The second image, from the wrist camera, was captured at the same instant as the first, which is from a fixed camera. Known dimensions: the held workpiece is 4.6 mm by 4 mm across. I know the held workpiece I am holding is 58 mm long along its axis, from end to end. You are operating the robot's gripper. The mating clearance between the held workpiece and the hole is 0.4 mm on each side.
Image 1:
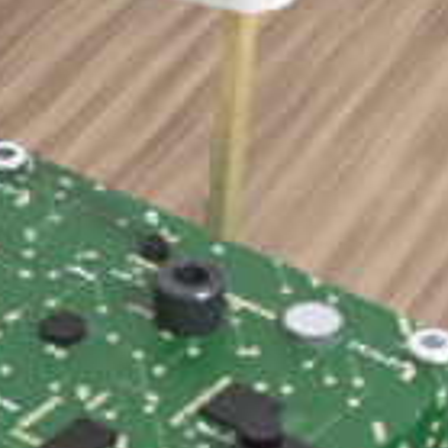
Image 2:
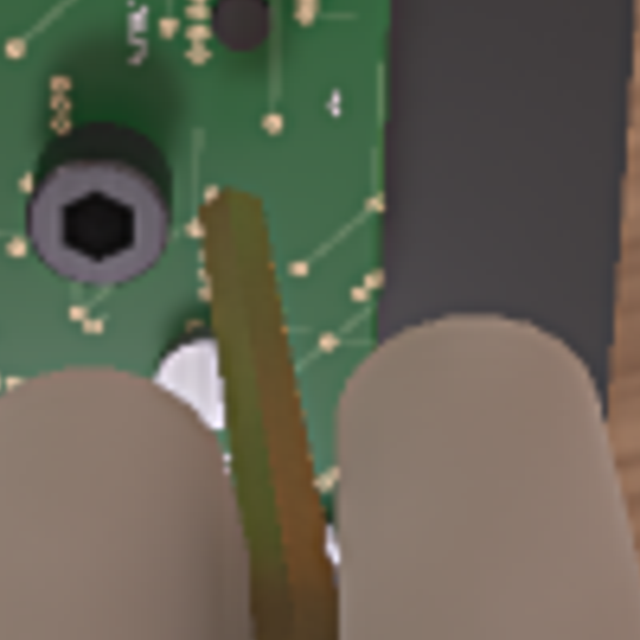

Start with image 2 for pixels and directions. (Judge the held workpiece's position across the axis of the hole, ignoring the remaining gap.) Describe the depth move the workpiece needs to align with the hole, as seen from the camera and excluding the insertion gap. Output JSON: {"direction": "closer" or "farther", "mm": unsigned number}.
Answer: {"direction": "farther", "mm": 2.1}
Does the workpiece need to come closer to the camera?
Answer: No.
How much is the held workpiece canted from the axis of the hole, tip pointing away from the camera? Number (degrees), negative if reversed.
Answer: 0
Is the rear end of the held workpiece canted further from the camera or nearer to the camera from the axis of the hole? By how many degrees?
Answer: 0 deg
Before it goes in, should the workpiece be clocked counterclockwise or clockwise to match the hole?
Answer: clockwise
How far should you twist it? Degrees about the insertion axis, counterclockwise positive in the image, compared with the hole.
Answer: -11
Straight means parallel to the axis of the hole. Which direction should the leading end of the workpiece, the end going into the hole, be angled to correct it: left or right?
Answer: right
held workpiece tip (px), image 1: (219, 235)
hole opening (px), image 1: (189, 275)
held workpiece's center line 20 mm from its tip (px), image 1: (232, 97)
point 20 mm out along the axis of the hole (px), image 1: (194, 140)
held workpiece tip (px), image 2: (232, 216)
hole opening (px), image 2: (97, 226)
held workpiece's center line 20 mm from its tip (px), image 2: (257, 375)
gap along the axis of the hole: 1.2 mm
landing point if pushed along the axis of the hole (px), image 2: (232, 207)
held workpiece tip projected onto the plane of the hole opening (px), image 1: (219, 242)
